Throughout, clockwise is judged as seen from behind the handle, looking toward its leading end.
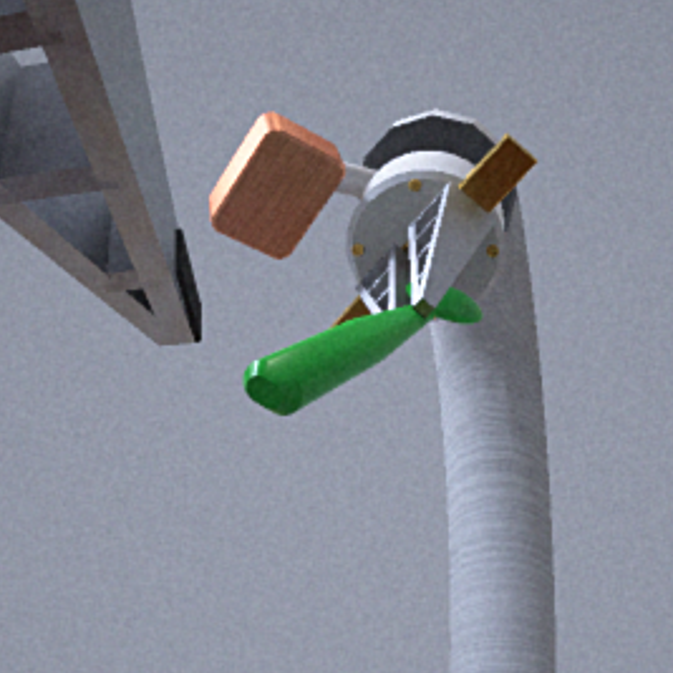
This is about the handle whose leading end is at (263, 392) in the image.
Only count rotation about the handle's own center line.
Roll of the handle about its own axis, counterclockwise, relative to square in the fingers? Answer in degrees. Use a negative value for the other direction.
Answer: -16.8
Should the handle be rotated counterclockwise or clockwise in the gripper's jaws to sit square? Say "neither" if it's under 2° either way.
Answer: Counterclockwise
